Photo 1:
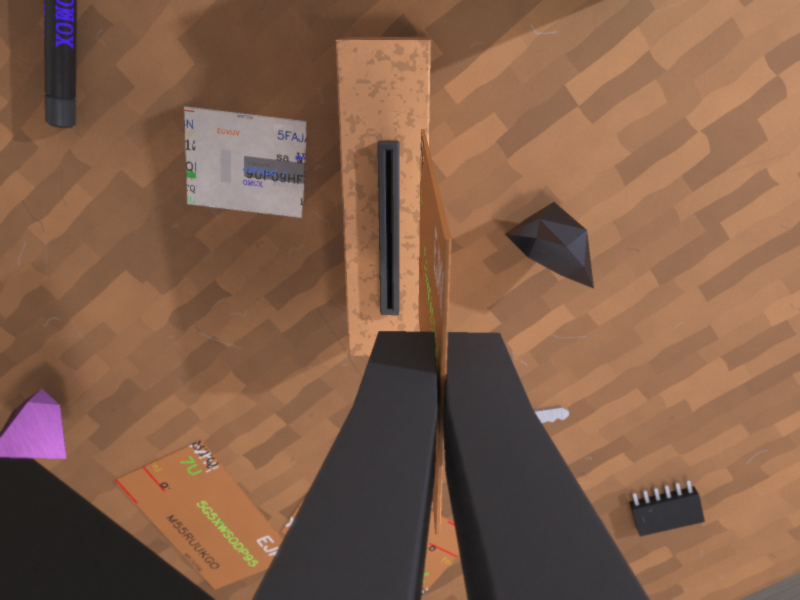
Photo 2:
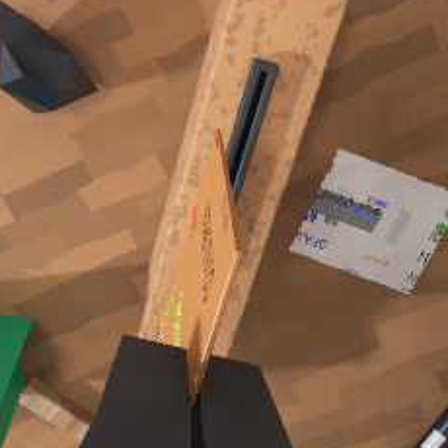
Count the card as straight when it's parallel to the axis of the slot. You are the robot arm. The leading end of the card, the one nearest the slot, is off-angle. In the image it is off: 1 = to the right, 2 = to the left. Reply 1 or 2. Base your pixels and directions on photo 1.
2
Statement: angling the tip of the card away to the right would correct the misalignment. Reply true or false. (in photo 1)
true
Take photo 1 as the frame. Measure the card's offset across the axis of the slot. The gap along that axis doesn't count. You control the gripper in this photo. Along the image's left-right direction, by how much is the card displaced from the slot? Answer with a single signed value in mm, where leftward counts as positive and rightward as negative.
-9.5 mm
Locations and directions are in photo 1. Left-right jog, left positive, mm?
9.5 mm
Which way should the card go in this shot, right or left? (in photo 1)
It should go left.
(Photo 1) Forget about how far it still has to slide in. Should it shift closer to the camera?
No
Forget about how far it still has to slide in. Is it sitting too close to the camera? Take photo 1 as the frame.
Yes
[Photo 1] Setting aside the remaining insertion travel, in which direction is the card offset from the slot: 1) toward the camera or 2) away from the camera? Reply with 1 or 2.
1
